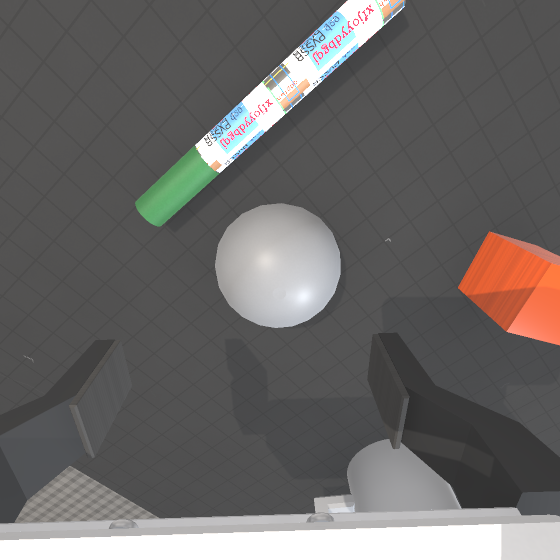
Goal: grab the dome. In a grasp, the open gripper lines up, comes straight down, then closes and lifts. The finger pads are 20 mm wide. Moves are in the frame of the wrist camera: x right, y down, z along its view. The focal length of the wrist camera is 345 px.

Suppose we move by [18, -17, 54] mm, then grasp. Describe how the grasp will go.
It slips out of the fingers as they lift.

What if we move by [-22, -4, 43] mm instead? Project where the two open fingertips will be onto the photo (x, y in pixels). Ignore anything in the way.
[121, 332] and [301, 328]

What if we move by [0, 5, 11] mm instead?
[139, 368] and [362, 363]

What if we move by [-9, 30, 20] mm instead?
[126, 424] and [336, 418]

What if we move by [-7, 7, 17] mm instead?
[129, 369] and [342, 364]

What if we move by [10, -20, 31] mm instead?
[180, 301] and [374, 297]

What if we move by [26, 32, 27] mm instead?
[215, 420] and [413, 415]

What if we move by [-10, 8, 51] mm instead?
[151, 354] and [323, 350]
